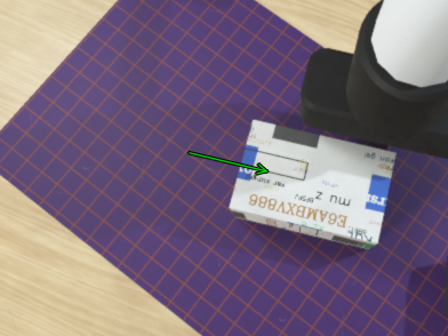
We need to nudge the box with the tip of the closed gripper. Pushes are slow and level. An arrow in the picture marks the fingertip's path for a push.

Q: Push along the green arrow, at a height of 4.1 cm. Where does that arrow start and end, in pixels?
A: From [189, 152] to [266, 171]

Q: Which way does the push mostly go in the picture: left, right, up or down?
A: right

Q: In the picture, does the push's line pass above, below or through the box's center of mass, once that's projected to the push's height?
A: Through it

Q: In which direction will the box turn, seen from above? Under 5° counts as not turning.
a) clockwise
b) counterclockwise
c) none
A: c
